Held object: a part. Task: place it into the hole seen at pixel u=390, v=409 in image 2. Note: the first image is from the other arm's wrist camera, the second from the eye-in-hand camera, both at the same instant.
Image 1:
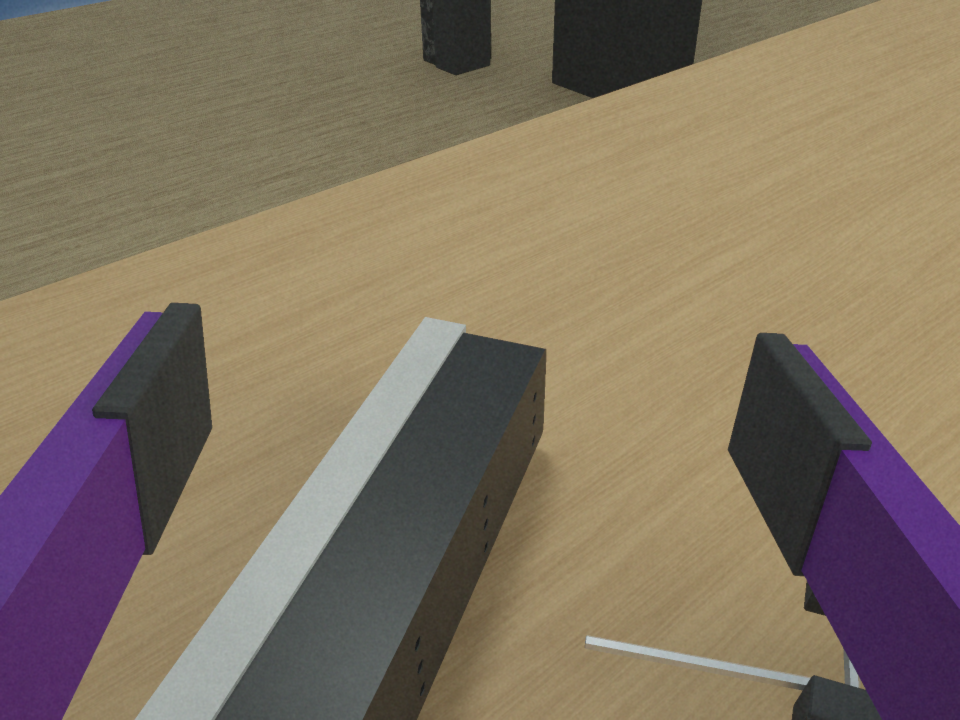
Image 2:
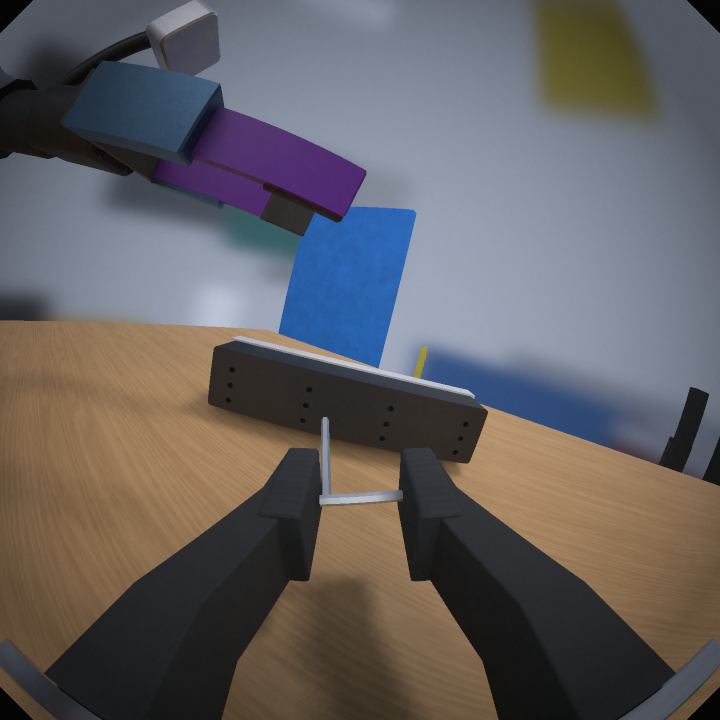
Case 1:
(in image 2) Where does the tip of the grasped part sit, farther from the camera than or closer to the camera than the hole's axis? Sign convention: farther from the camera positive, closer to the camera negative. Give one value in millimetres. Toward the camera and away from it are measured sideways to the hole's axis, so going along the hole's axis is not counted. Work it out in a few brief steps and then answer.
Image 2: tip at (325,420), hole at (390,409)
Image 1: tip at (585,641), hole at (485,501)
Let g be the gap along the axis, d the offset away from image 2's camera, and s the offset to the right in image 2
s ≈ -36.2 mm
In image 2 it looks -3.7 mm out along the axis: 0.34 g + 0.9 d + 0.26 s = -3.7
In image 1 it looks 33.9 mm out along the axis: 0.97 g + 0.21 d + 0.1 s = 33.9
Solving: g = 40.6 mm, d = -9.0 mm
Final answer: -9.0
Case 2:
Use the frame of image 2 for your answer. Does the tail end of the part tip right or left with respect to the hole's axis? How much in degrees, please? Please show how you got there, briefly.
Tip at (325,420)
50 mm back along its center line: (325,473)
If it were straight, that would be at (309,472)
The difference has a component of 15.8 px right
At about 2.91 px/mm, that's 15.8 / 2.91 = 5.4 mm
Its tail end leans asin(5.4 / 50) = 6° that way, so its tip points left
Final answer: right, 6°
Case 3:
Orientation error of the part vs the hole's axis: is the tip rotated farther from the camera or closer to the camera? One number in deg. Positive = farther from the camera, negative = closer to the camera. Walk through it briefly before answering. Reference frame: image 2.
Tip at (325,420)
50 mm back along its center line: (325,473)
If it were straight, that would be at (309,472)
The difference has a component of 1.6 px farther from the camera
At about 2.48 px/mm, that's 1.6 / 2.48 = 0.6 mm
Its tail end leans asin(0.6 / 50) = 1° that way, so its tip points closer to the camera
Final answer: -1
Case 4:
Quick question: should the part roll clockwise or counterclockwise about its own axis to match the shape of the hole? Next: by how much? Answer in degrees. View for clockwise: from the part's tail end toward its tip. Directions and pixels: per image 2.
Can't tell exactly from this view: somewhere between 32° clockwise and 8° counterclockwise. I'd look again from closer, or from another side.
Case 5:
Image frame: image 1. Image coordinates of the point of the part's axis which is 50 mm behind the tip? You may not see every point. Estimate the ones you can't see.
(787,680)
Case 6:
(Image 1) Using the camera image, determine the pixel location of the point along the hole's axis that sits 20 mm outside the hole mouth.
(548,517)
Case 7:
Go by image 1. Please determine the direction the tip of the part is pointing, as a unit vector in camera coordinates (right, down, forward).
[-0.97, -0.12, 0.21]
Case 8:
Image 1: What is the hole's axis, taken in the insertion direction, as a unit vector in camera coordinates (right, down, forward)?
[-0.94, -0.19, 0.28]
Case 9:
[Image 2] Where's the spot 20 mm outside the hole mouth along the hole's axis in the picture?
(394,420)
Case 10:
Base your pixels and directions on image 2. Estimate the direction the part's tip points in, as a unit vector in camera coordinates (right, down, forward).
[-0.11, -0.18, 0.98]
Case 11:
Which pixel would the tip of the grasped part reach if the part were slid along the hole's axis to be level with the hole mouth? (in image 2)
(332,396)
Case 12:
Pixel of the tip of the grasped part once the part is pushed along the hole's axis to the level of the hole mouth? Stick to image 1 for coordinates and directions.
(439,598)
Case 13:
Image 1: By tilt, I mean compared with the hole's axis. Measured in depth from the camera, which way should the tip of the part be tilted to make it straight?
Away from the camera
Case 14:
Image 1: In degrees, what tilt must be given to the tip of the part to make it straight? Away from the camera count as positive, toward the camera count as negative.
+3°
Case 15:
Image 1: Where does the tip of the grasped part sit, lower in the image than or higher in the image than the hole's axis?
lower
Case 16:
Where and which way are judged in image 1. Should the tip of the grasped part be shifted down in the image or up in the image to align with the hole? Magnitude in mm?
up, 29.9 mm
